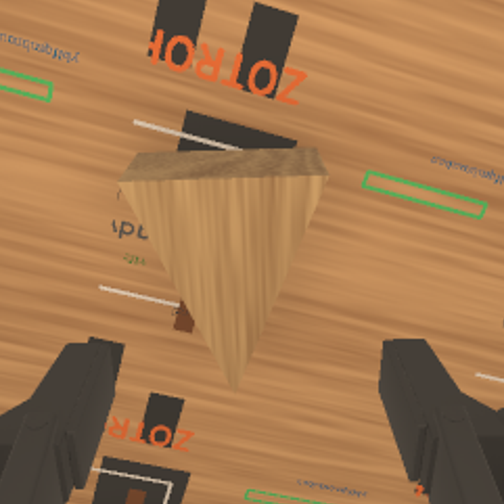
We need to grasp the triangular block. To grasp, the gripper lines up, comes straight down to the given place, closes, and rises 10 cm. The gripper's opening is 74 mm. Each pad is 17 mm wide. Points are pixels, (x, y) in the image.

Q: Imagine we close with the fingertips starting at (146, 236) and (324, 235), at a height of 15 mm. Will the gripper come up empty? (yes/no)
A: no
